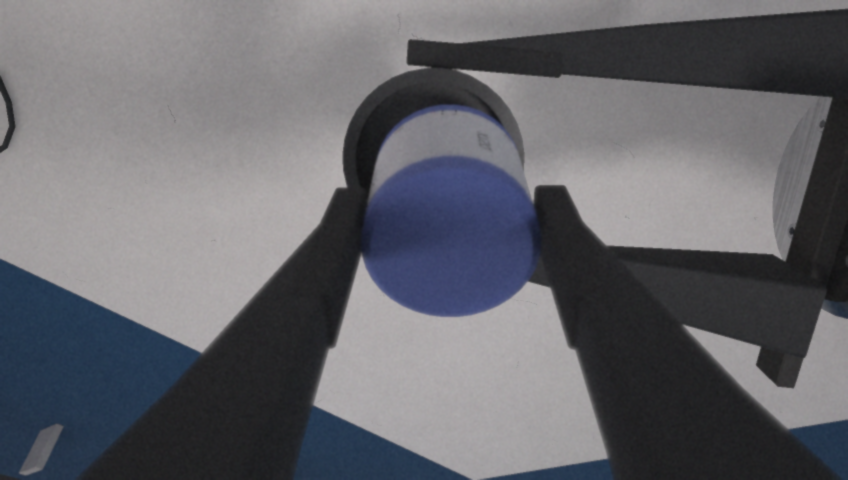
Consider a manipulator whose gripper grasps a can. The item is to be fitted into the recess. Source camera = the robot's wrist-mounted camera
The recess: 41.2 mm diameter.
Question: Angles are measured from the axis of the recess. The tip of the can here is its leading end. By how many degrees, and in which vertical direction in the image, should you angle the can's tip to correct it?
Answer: 16° down

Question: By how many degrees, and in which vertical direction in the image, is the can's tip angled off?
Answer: 16° up

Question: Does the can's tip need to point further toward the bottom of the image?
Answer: Yes

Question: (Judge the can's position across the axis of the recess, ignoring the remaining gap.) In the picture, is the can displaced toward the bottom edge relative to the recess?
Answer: Yes

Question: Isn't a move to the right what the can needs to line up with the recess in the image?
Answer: No
